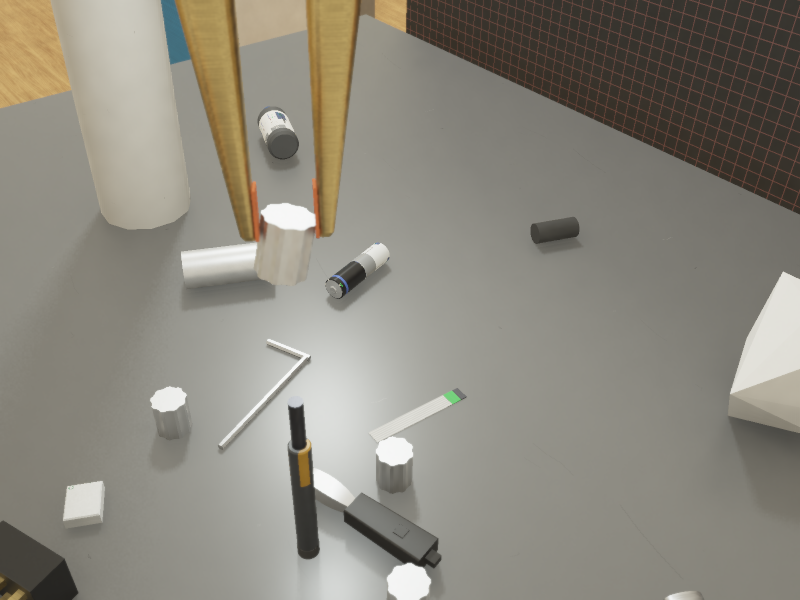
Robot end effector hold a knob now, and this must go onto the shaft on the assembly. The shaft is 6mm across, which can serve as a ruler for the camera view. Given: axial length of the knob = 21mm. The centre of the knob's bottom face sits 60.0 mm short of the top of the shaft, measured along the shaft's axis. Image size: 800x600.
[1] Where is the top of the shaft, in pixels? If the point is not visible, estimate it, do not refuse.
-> (295, 401)

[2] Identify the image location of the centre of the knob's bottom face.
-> (280, 272)

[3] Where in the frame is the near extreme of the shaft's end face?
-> (296, 407)

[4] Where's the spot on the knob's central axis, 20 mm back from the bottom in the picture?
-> (289, 218)

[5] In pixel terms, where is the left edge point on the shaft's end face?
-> (287, 402)

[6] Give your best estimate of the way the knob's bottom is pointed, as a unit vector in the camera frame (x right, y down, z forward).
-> [-0.21, 0.83, 0.51]

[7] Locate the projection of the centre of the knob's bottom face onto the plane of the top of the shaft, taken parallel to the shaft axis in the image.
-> (292, 400)

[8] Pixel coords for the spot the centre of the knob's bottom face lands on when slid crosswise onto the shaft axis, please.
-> (284, 273)

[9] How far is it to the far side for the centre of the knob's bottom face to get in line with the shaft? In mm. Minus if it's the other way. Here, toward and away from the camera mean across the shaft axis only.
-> -0.8

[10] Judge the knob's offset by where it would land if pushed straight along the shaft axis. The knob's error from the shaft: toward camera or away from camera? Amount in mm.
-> Away from camera, 0.8 mm.

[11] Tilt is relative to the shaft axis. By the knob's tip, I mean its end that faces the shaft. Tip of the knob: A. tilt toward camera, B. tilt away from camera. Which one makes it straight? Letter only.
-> B

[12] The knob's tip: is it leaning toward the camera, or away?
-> toward
